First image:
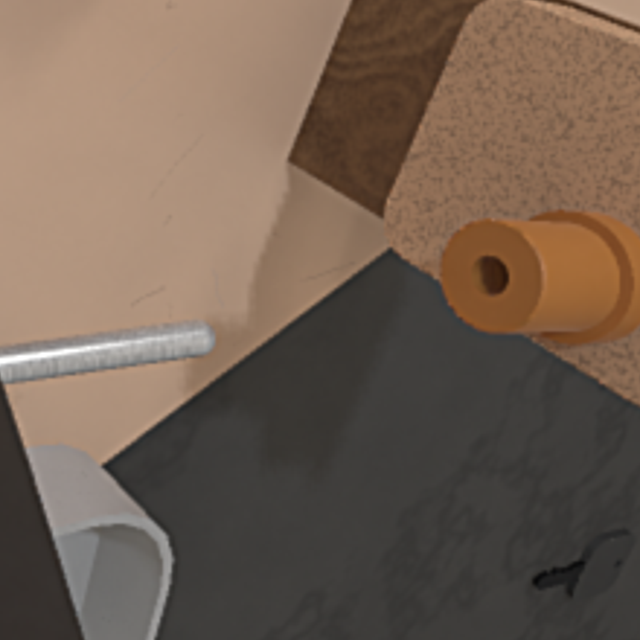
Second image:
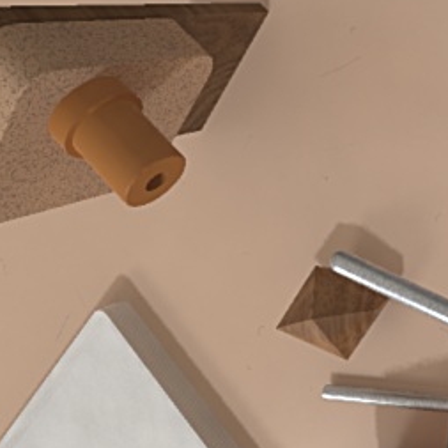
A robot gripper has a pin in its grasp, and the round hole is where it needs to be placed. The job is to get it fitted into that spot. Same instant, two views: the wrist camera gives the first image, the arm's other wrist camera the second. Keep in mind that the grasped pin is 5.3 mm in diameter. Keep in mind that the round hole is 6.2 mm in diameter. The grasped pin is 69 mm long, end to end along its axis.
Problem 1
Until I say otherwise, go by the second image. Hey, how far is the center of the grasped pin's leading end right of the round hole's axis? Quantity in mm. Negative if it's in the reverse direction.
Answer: +17.2
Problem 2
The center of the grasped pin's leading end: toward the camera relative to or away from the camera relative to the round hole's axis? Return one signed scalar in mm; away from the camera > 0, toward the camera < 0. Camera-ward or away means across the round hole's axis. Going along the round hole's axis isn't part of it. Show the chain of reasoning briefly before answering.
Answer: The second image: tip at x=331, y=257, round hole at x=156, y=181
The first image: tip at x=213, y=335, round hole at x=489, y=275
Let g be the gap along the axis, d the offset away from the second image's camera, and s the offset to the right in the second image
s ≈ 17.2 mm
In the second image it looks 38.5 mm out along the axis: 0.9 g + 0.43 d - 0.02 s = 38.5
In the first image it looks 9.0 mm across the axis (down is positive): -0.94 d + 0.35 s = 9.0
Solving: g = 44.7 mm, d = -3.2 mm
Answer: -3.2
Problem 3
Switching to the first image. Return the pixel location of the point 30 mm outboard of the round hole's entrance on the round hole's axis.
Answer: x=363, y=274
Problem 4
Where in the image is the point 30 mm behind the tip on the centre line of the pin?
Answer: x=18, y=362
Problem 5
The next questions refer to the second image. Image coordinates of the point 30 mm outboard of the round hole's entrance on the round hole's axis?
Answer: x=237, y=268
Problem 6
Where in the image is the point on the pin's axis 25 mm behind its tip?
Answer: x=429, y=302
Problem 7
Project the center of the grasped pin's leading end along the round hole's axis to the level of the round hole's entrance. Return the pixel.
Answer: x=208, y=130
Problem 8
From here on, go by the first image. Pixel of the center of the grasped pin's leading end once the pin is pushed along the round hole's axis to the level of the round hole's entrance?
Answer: x=407, y=330
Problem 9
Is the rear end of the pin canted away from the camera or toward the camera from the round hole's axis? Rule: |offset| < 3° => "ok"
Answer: away
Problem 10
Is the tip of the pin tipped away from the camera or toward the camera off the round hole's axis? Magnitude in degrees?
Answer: toward, 19°
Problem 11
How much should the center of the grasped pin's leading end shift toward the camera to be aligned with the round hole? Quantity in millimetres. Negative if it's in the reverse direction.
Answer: +15.3
